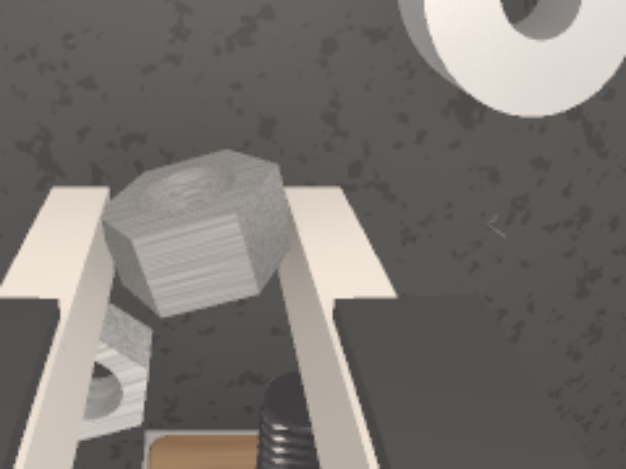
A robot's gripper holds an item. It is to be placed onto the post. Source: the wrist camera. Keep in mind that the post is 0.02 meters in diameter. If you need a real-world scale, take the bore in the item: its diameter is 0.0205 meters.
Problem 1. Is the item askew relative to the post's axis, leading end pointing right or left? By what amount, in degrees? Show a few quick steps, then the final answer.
Leading end at [208, 263]
10 mm back along its center line: [194, 221]
If it were straight, that would be at [209, 219]
The difference has a component of 14.2 px left
At about 5.08 px/mm, that's 14.2 / 5.08 = 2.8 mm
Its rear end leans asin(2.8 / 10) = 16° that way, so its leading end points right
Answer: 16° right
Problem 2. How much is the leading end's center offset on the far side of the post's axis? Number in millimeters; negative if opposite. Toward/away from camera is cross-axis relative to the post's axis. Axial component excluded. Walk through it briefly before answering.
Leading end at [208, 263], post at [309, 397]
Gap along the axis ≈ 23.8 mm
Pushed straight on, it lands at [207, 356]
Its miss has a component of 34.8 px away from the camera
Scale that way ≈ 2.97 px/mm
Offset = 34.8 / 2.97 = 11.7 mm
Answer: 11.7
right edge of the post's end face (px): [352, 399]
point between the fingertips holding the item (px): [196, 228]
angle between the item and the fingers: 90°
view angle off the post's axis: 49°
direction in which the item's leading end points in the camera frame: [0.28, 0.87, 0.41]
